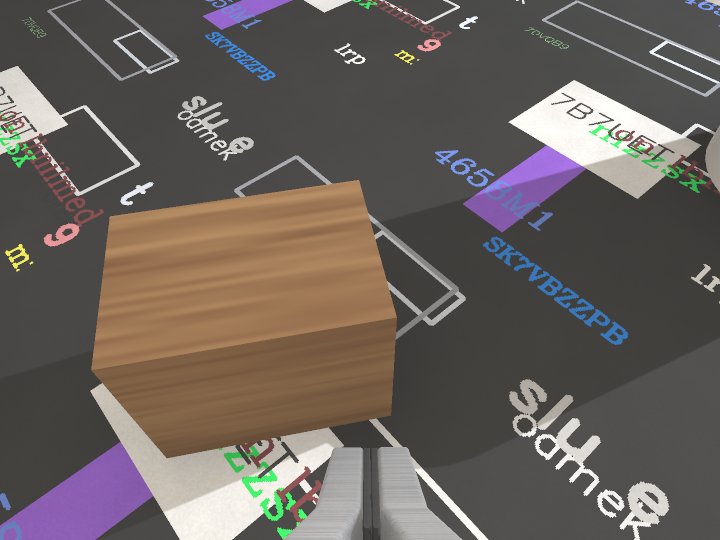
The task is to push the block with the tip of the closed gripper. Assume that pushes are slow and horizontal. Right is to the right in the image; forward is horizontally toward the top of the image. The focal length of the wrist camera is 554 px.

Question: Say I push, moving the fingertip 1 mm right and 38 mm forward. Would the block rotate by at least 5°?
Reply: Yes.
